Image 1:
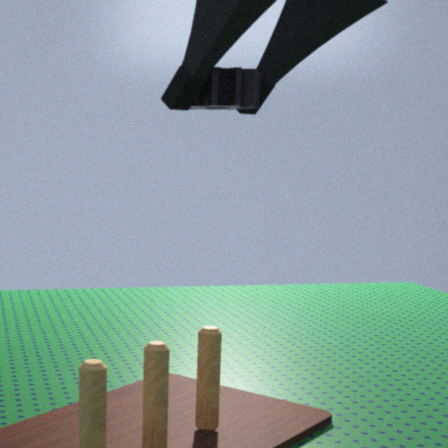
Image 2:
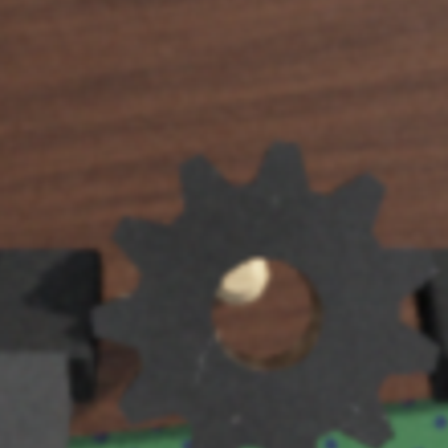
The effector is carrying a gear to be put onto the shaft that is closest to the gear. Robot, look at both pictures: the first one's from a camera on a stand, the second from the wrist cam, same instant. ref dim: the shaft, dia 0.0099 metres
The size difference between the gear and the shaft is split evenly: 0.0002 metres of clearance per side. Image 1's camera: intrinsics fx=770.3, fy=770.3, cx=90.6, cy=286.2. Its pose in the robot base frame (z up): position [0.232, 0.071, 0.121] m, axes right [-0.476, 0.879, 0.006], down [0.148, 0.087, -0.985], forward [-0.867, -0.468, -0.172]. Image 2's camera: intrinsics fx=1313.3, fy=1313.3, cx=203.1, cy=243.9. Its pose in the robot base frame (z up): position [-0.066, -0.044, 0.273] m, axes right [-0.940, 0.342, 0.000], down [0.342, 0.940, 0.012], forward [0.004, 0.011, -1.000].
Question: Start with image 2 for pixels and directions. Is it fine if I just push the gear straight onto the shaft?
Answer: Yes. It's lined up and straight, so push it straight on.
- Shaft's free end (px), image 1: (210, 327)
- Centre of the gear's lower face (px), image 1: (217, 107)
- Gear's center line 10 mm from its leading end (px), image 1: (218, 82)
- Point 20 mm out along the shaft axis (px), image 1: (211, 280)
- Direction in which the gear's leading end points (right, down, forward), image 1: [-0.01, 0.99, 0.17]
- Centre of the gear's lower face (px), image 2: (260, 306)
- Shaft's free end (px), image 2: (237, 275)
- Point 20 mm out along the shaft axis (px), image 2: (240, 279)
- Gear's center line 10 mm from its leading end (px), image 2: (265, 312)
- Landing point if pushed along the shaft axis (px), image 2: (238, 275)
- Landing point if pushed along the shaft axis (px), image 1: (210, 327)
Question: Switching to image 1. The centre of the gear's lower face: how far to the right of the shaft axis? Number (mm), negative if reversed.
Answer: +0.1
